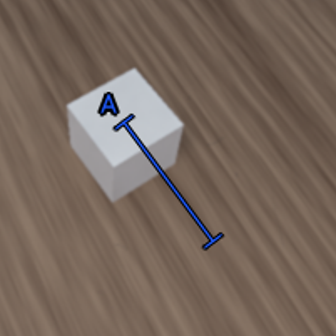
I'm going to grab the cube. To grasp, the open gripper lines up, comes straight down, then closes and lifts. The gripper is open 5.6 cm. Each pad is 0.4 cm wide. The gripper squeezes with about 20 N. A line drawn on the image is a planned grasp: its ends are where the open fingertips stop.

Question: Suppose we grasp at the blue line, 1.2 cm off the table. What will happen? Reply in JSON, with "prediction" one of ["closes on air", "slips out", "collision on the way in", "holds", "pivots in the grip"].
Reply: {"prediction": "collision on the way in"}
